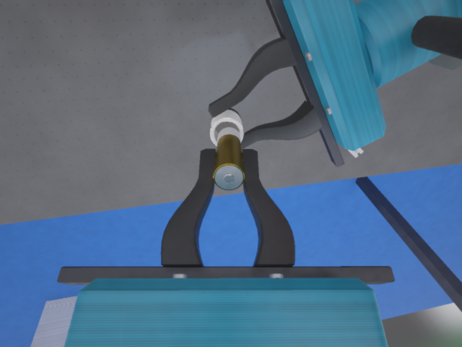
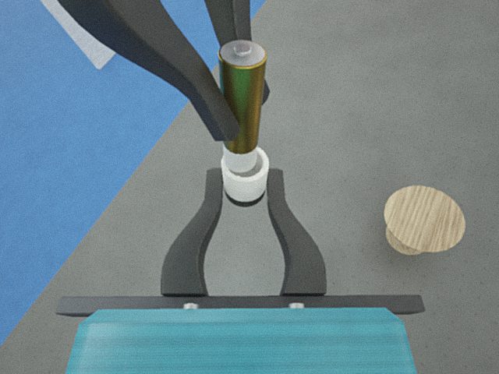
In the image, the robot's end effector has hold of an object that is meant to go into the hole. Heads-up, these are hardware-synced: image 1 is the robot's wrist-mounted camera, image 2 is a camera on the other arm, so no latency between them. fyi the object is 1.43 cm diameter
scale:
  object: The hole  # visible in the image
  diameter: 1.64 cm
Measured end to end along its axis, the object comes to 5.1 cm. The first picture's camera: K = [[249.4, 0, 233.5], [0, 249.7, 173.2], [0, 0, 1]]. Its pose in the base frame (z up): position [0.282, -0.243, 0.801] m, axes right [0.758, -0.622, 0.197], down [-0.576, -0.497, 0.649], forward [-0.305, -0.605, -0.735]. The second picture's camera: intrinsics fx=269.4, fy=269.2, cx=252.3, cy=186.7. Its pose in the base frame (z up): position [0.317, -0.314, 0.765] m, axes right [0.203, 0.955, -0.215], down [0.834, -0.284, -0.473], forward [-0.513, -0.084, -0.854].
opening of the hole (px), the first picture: [226, 134]
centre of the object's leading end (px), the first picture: [229, 137]
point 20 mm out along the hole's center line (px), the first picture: [227, 147]
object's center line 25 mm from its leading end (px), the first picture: [229, 154]
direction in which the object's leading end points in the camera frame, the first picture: [-0.01, -0.49, 0.87]
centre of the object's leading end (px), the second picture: [240, 159]
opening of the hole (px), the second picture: [245, 161]
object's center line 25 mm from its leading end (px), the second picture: [241, 117]
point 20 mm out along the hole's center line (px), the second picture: [245, 130]
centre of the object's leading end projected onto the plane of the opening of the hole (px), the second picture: [240, 162]
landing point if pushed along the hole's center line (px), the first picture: [229, 136]
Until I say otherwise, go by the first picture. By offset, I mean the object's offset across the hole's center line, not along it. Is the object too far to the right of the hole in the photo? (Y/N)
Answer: Y
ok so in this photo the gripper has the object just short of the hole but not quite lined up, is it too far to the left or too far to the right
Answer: too far to the right
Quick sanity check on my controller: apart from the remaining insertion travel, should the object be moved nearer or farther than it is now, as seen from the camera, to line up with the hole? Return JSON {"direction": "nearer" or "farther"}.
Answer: {"direction": "nearer"}
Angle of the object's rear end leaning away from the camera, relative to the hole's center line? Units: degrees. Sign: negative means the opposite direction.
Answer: -1
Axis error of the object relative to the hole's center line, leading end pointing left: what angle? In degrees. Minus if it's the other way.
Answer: -1
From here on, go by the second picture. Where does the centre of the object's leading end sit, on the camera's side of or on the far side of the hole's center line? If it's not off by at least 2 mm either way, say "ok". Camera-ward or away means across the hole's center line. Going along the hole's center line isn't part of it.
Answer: ok
